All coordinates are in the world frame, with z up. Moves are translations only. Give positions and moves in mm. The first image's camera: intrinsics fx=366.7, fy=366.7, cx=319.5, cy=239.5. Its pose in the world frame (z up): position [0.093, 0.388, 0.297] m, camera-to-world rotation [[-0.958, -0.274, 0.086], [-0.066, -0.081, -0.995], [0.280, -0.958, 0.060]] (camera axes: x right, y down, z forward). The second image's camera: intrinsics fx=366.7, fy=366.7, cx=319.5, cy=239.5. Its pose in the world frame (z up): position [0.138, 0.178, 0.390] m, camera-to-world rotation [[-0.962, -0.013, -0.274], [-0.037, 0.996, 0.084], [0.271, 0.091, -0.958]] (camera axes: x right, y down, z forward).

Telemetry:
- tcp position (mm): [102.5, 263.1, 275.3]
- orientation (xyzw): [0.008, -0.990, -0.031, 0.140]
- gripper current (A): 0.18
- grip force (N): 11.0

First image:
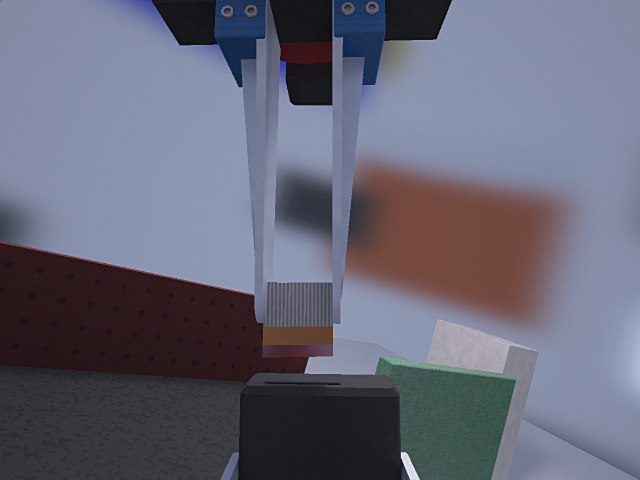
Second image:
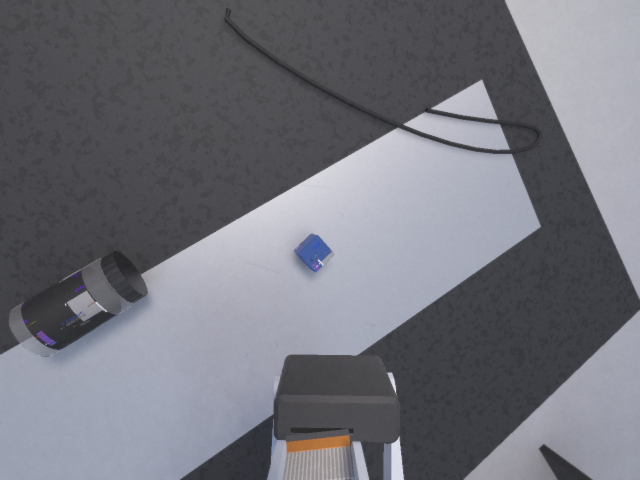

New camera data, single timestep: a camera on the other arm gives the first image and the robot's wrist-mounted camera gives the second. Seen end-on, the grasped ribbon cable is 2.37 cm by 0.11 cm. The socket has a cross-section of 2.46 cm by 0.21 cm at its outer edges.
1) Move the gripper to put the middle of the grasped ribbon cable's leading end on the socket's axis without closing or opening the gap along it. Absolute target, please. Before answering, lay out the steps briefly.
Now at [102.5, 263.1, 275.3]
Move by [-1.8, 3.6, 0.6]
x: 102.5 - 1.8 = 100.7
y: 263.1 + 3.6 = 266.7
z: 275.3 + 0.6 = 275.9
=> [100.7, 266.7, 275.9]
